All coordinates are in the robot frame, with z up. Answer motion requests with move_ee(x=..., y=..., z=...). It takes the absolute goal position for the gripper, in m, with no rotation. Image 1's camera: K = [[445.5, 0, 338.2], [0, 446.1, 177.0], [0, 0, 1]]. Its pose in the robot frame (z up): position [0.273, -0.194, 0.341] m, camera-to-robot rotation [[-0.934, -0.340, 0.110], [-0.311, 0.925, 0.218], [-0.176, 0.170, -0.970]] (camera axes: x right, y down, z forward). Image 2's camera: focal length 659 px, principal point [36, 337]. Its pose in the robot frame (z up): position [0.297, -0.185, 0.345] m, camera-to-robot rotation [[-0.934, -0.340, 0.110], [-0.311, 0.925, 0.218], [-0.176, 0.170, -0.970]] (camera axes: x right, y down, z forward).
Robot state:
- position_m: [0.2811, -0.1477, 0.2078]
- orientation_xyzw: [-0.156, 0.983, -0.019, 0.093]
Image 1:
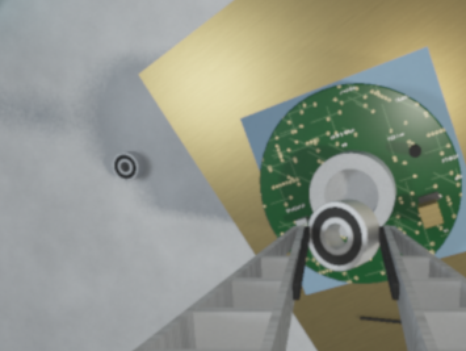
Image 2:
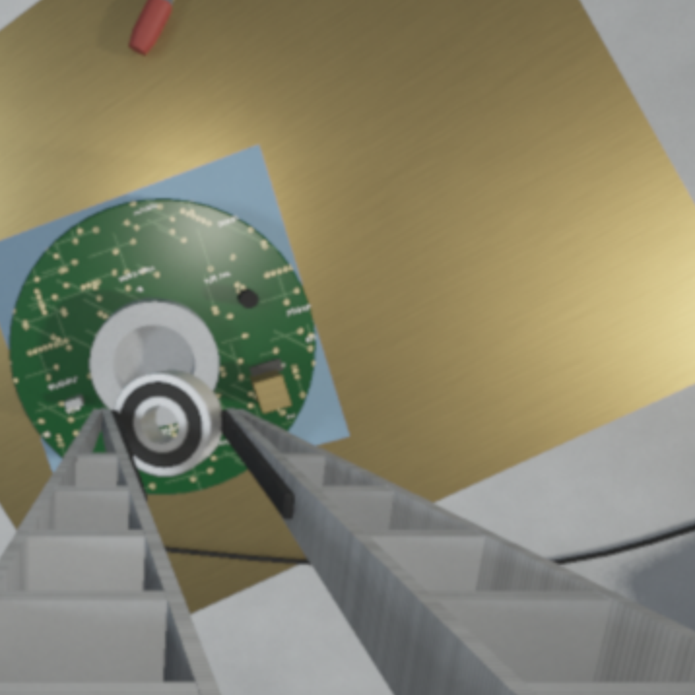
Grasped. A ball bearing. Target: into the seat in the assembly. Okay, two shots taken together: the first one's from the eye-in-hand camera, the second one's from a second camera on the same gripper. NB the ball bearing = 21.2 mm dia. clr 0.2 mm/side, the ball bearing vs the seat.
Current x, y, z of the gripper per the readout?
[0.2811, -0.1477, 0.2078]
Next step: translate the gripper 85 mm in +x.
move_ee(x=0.3661, y=-0.1477, z=0.2078)
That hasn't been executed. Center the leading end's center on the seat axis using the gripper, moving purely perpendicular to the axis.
move_ee(x=0.2870, y=-0.1508, z=0.2078)
